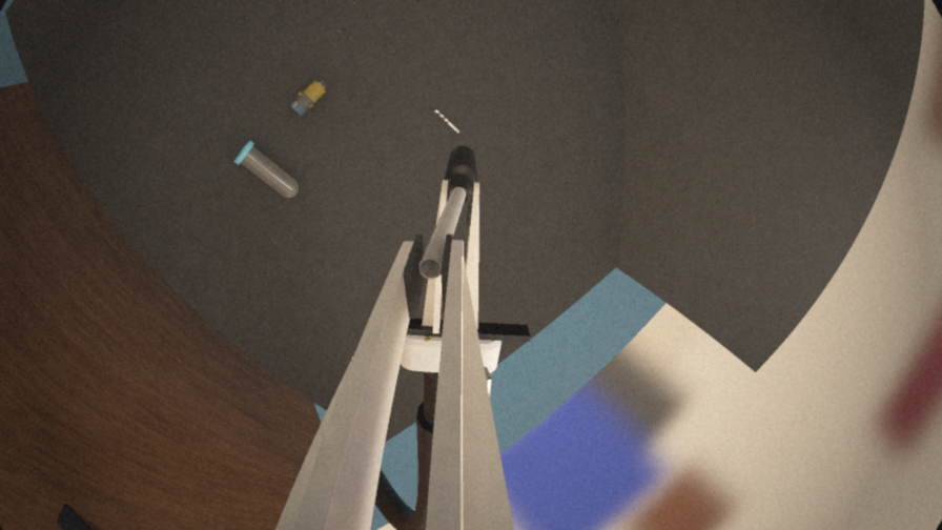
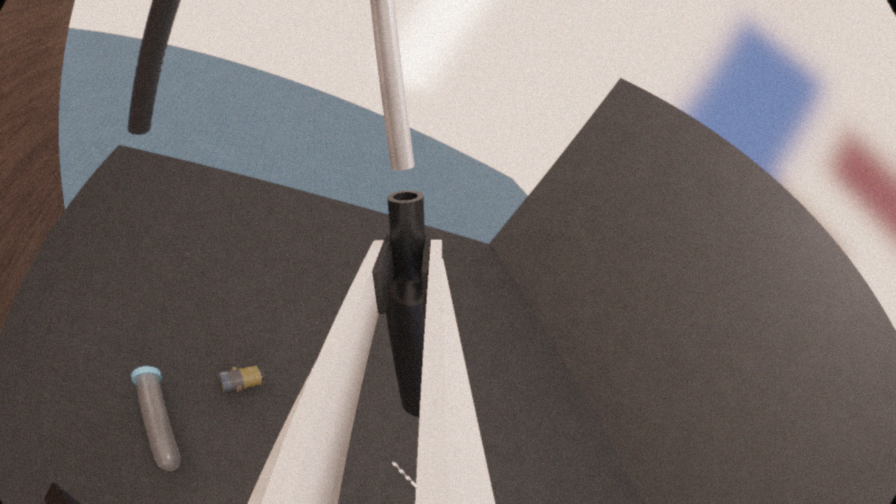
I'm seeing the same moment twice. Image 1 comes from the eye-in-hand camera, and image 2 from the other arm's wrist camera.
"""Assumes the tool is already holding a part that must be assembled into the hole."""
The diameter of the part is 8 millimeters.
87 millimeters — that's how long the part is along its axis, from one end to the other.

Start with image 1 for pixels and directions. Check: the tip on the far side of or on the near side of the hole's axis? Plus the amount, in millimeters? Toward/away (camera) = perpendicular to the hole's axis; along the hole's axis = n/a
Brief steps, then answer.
Image 1: tip at (458, 193), hole at (460, 197)
Image 2: tip at (402, 167), hole at (405, 196)
Let g be the gap along the axis, d the offset away from image 1's camera, and s the offset to the right in image 1
s ≈ -0.9 mm
In image 1 it looks -2.0 mm out along the axis: 0.31 g + 0.95 d + 0.01 s = -2.0
In image 2 it looks 10.2 mm out along the axis: 0.94 g - 0.33 d - 0.03 s = 10.2
Solving: g = 9.0 mm, d = -5.0 mm
Answer: near side, 5.0 mm

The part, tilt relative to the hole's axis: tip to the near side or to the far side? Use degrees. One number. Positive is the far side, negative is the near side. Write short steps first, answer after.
If it were straight, the part would be seen about 18° from end-on
It's seen about 18° from end-on
Its tail end leans 18 - 18 = 0°
Answer: 0
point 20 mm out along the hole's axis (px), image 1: (459, 209)
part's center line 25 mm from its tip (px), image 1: (453, 208)
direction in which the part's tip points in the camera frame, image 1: [0.08, -0.49, 0.87]
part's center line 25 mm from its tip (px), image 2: (393, 96)
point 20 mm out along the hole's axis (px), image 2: (402, 138)
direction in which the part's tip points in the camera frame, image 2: [0.09, 0.86, 0.49]
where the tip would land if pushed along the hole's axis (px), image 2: (404, 191)
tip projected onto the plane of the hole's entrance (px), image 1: (459, 189)

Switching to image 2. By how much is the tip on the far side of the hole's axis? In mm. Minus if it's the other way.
5.1

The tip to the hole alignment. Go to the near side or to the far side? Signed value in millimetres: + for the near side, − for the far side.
5.1

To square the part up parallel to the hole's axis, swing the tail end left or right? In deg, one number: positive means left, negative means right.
-5

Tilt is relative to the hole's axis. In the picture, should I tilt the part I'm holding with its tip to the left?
Yes
